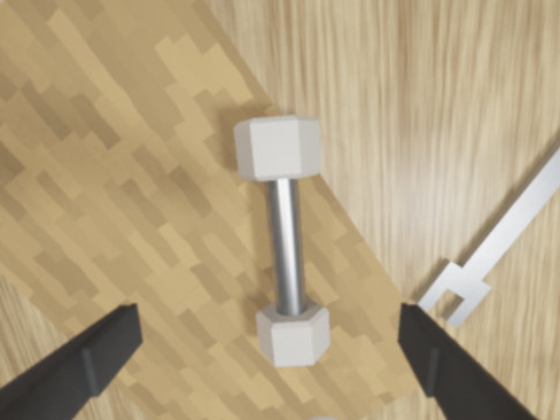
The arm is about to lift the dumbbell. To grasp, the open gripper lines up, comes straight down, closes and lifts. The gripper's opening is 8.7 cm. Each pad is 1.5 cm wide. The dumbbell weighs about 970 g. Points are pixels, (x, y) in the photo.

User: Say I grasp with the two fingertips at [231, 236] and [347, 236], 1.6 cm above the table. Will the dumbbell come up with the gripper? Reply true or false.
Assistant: true
